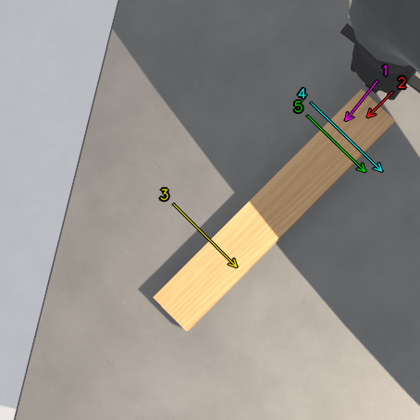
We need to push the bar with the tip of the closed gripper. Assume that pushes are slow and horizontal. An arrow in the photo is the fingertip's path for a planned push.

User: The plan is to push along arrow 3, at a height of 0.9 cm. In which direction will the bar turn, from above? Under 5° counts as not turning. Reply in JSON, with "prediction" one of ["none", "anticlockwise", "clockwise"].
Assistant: {"prediction": "anticlockwise"}
